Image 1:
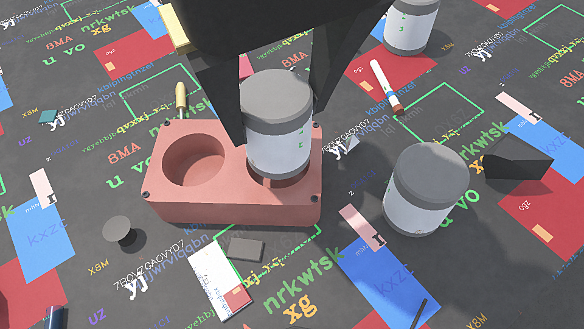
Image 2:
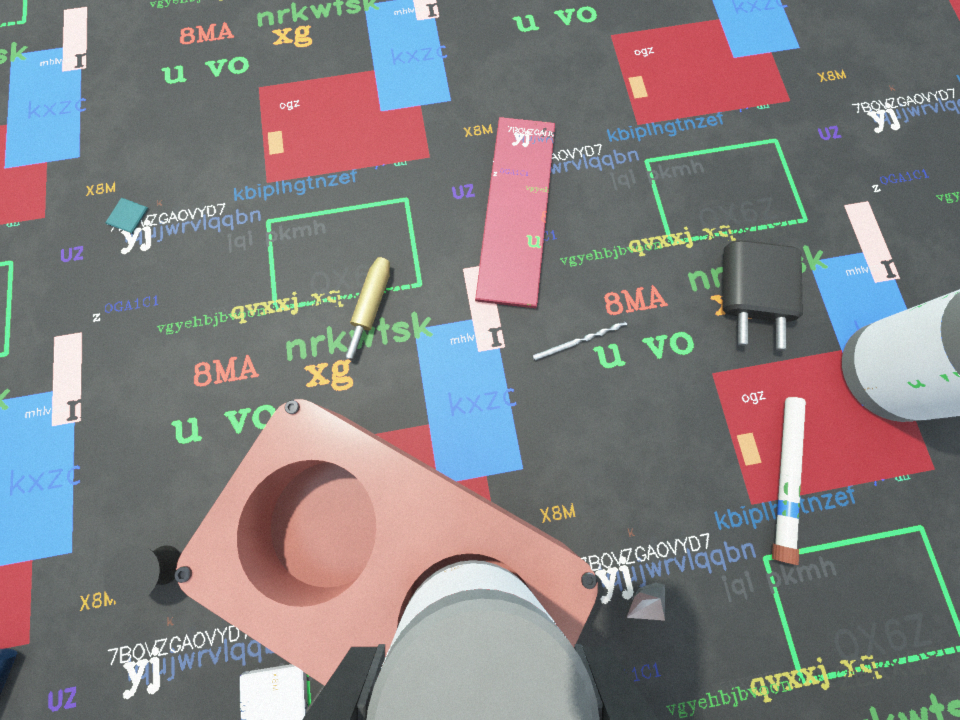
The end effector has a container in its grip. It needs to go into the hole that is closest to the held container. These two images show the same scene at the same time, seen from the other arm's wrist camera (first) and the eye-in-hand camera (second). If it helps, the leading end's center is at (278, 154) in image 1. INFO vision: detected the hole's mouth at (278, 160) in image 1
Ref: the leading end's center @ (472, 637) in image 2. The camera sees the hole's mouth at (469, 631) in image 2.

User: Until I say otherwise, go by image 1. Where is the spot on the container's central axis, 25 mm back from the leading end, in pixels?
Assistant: (277, 135)
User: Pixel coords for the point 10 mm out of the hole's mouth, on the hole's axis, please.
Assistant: (277, 153)
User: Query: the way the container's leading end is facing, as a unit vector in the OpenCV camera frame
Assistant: [0.01, 0.58, 0.81]
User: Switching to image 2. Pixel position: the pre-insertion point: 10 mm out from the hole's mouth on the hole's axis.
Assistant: (468, 640)
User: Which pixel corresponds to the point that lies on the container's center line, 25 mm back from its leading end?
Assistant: (475, 662)
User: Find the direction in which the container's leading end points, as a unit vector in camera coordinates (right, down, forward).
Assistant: [-0.05, 0.27, 0.96]
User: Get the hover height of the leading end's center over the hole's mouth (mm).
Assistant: 8
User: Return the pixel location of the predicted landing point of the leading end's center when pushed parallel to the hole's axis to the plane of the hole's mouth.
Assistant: (472, 631)
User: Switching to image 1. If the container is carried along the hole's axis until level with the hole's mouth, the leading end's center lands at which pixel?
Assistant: (279, 159)
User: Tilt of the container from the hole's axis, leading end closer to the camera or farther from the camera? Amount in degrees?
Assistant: 3.1 deg closer
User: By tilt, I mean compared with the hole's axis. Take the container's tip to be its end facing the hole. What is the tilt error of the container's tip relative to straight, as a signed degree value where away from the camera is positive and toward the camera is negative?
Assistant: -3.1°
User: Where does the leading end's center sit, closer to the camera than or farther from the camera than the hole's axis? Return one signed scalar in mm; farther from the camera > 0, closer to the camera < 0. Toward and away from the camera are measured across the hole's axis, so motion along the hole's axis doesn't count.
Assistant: 0
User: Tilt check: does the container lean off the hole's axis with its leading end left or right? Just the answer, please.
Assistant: Left
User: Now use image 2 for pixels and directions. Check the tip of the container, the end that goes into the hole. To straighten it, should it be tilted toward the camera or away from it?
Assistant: Toward the camera
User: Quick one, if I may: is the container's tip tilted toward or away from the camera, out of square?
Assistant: Away
